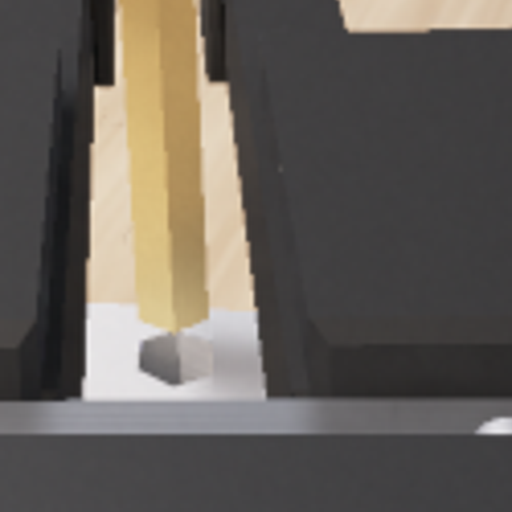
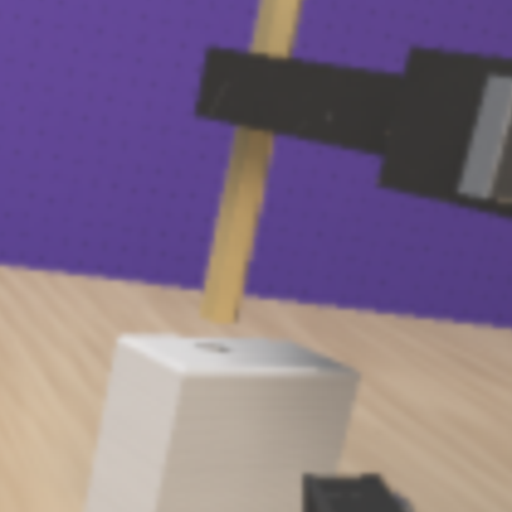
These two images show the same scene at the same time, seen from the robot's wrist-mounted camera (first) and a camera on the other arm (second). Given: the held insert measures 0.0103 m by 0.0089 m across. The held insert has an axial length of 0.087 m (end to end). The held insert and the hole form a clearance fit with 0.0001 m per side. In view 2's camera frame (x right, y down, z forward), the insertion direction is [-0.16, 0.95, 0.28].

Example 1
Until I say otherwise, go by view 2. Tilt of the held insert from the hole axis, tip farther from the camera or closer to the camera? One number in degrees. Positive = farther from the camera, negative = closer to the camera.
0

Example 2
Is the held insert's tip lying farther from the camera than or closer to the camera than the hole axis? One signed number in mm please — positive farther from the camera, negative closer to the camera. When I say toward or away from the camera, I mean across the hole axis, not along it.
0.0
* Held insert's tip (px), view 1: (172, 306)
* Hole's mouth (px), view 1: (175, 356)
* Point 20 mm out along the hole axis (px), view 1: (169, 221)
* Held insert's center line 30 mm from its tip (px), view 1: (162, 95)
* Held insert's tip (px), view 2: (218, 319)
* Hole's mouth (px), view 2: (212, 347)
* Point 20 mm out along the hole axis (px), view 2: (228, 272)
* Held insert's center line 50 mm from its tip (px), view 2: (257, 125)
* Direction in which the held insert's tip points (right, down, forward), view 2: [-0.15, 0.95, 0.28]
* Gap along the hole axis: 7.5 mm
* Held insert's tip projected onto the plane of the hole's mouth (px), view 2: (212, 347)
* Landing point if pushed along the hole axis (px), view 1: (175, 356)
